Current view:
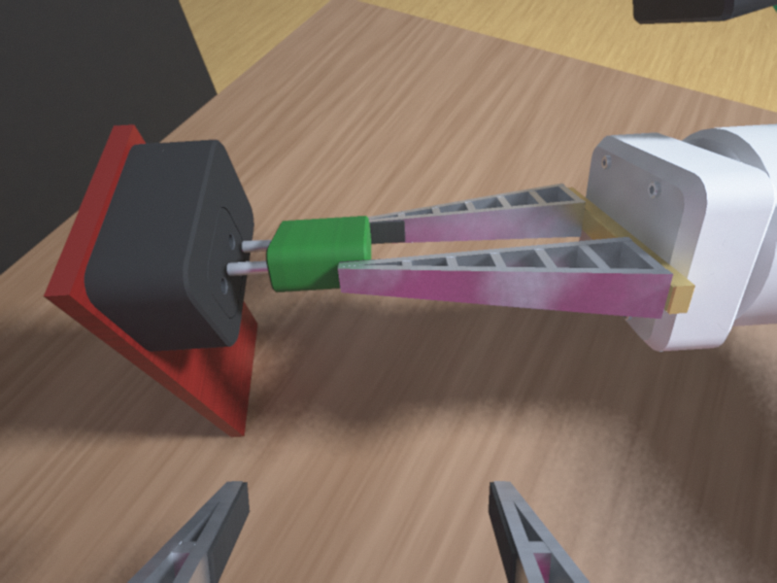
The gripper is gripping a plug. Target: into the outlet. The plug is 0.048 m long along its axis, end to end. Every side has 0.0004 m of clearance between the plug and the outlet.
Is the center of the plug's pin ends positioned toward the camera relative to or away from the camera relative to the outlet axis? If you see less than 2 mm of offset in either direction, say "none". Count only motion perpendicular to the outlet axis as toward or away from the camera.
away

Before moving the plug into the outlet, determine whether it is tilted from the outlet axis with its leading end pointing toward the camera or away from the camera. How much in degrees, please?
0°

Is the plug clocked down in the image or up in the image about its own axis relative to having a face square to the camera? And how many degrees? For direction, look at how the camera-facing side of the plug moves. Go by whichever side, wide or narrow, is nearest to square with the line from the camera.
down, 24°

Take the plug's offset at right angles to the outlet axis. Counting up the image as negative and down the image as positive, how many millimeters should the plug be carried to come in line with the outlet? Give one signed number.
+1.6 mm

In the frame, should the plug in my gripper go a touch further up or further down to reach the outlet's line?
down

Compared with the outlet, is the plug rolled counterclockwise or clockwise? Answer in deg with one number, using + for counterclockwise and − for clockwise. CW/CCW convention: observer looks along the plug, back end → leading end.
-29

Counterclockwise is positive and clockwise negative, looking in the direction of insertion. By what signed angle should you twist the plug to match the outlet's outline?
+29°
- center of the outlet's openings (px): x=228, y=262
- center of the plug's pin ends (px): x=235, y=257
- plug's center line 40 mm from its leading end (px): x=346, y=250
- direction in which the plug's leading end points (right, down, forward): [-1.00, 0.06, 0.00]
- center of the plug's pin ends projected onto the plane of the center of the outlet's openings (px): x=232, y=258
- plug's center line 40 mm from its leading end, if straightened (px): x=346, y=250
